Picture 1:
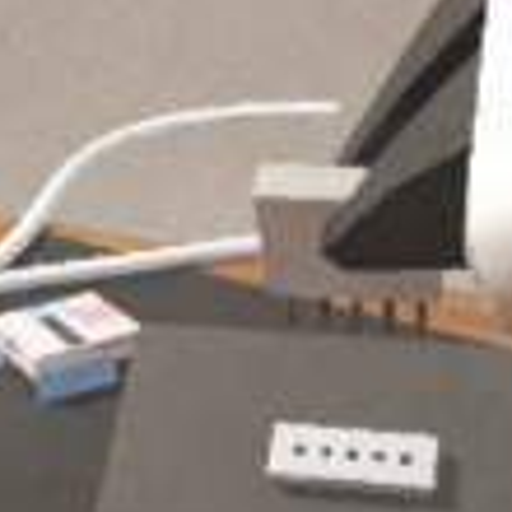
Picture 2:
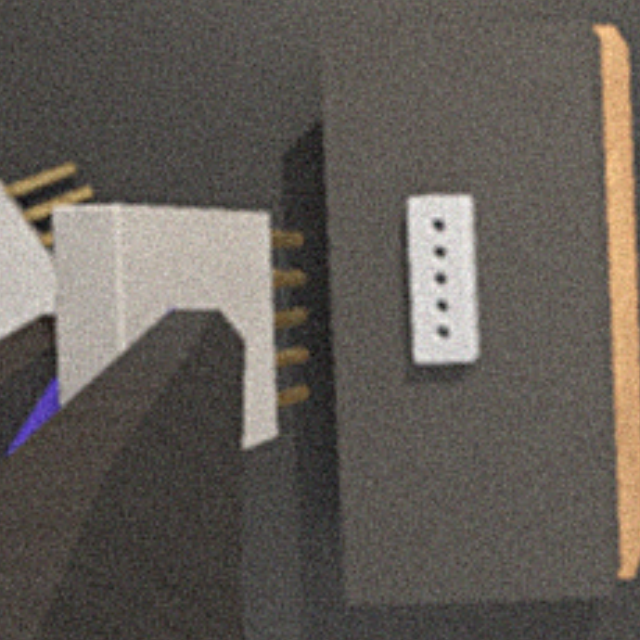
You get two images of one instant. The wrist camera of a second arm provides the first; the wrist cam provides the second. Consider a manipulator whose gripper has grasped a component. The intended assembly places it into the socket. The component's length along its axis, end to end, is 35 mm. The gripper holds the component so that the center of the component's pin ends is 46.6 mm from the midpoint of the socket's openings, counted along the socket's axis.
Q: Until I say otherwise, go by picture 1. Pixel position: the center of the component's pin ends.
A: x=357, y=324
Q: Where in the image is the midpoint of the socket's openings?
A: x=352, y=454
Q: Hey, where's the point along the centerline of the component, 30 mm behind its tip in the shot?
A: x=350, y=205
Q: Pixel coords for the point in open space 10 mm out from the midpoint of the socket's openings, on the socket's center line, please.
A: x=351, y=429
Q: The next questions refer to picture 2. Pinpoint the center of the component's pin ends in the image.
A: x=298, y=316
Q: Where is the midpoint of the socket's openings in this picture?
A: x=439, y=279
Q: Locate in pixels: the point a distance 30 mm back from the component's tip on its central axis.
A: x=128, y=345
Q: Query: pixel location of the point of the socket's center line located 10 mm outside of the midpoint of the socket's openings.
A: x=418, y=283
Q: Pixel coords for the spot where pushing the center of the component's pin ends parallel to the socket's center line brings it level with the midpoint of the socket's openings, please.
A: x=434, y=290
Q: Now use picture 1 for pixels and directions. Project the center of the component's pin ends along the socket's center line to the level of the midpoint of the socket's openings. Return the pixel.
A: x=362, y=460
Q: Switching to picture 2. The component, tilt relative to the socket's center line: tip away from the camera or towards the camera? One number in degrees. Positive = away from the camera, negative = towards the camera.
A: 0
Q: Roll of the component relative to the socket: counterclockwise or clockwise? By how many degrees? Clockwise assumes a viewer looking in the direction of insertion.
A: 0°
